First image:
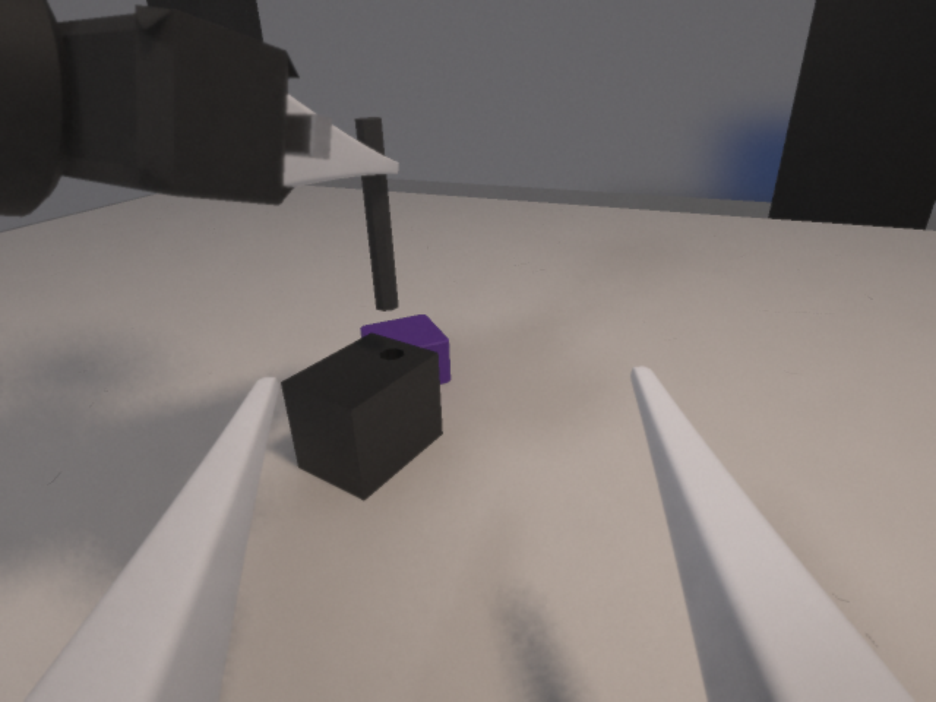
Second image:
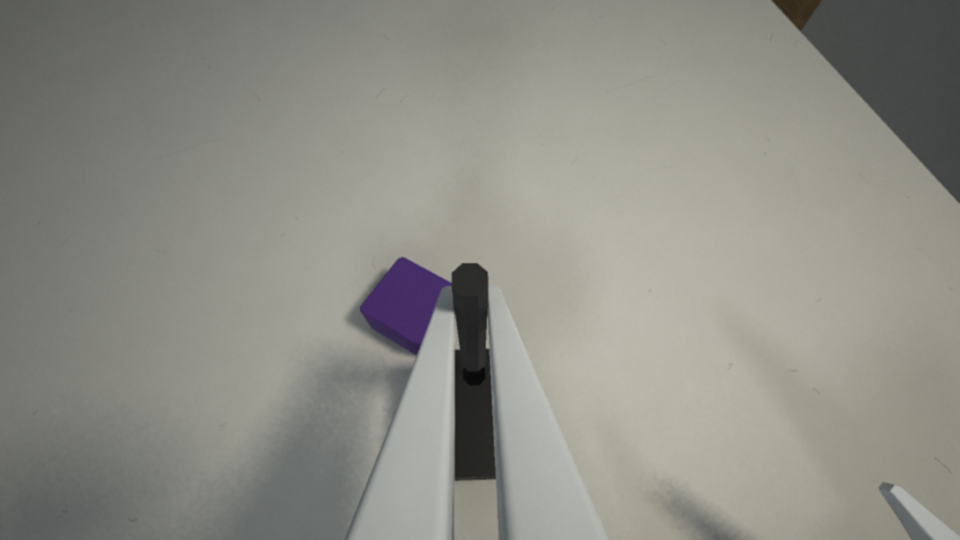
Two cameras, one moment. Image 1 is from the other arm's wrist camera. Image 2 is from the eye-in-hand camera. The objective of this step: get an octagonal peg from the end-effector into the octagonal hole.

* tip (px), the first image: [387, 306]
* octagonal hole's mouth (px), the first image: [391, 354]
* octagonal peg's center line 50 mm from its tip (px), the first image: [375, 190]
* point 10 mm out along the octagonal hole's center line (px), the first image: [390, 334]
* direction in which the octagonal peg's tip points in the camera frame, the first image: [0.03, 0.89, 0.46]
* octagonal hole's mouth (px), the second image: [474, 374]
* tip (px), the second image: [473, 359]
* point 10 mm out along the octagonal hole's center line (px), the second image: [473, 368]
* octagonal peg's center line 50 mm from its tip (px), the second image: [471, 316]
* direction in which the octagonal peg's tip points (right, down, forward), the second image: [0.00, 0.47, 0.88]
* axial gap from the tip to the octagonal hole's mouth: 24 mm
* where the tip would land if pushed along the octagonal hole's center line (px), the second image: [474, 374]
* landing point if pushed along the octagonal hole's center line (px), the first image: [391, 354]
